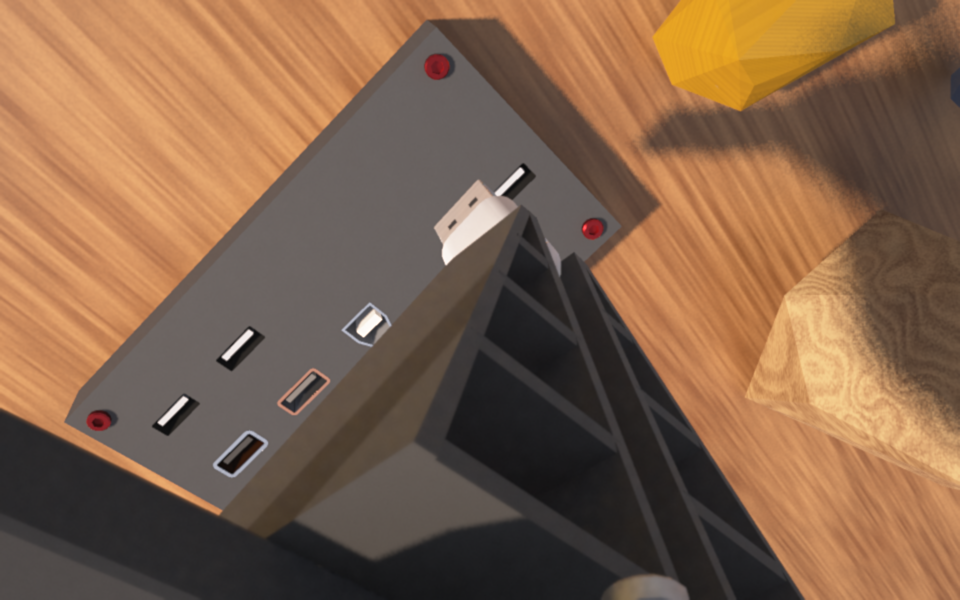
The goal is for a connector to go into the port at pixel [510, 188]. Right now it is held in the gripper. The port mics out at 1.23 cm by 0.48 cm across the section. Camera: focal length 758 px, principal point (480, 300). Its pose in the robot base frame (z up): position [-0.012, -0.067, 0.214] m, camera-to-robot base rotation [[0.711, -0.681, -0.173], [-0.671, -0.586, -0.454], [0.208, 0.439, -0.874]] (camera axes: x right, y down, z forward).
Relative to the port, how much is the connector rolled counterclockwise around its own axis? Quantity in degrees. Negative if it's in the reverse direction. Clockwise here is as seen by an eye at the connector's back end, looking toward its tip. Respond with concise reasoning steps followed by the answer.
Across its tip, its midline runs from (442, 234) to (487, 186)
Matched to the port, that would run from (441, 233) to (487, 186)
So it's rolled about 2° counterclockwise
=> 2

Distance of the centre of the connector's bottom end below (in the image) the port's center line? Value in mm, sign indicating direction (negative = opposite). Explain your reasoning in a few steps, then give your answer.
Tip at (464, 210), port at (510, 188)
Gap along the axis ≈ 34.7 mm
Pushed straight in, it lands at (434, 157)
Its miss has a component of 35.4 px toward the top of the picture
Scale that way ≈ 4.29 px/mm
Offset = 35.4 / 4.29 = 8.3 mm
=> -8.3

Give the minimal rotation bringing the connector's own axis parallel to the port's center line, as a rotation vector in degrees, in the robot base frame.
[-1, -2, 0]

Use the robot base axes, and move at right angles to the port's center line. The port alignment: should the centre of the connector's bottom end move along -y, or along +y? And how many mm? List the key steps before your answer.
Move right ≈ 17.5 mm, along [0.73, -0.69, 0.00]
Move toward the bottom of the picture ≈ 8.2 mm, along [-0.69, -0.73, 0.00]
y: 17.5 × -0.69 + 8.2 × -0.73 = -18.1 mm
=> 18.1 mm -y

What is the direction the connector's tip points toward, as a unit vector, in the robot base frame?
[-0.03, 0.02, -1.00]
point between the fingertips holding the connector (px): (519, 261)
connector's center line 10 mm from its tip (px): (477, 229)
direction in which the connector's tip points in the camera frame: [-0.24, -0.43, 0.87]
